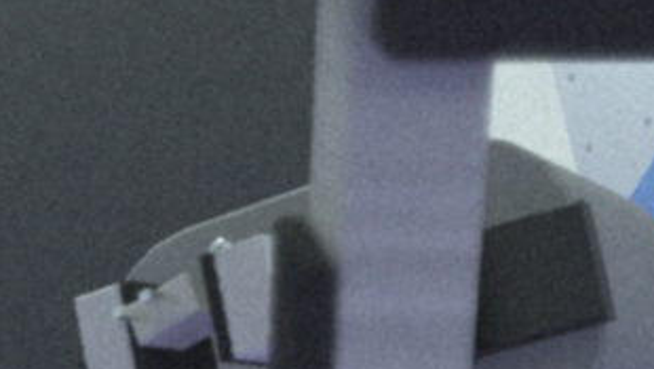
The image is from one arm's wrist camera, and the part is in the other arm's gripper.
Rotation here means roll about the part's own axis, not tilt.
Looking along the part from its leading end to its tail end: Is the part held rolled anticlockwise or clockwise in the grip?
anticlockwise

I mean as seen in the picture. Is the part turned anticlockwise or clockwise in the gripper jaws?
anticlockwise

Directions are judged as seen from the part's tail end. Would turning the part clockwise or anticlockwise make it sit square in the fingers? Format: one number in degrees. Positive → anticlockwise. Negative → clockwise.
11

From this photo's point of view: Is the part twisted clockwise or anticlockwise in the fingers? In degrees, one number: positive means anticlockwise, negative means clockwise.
11
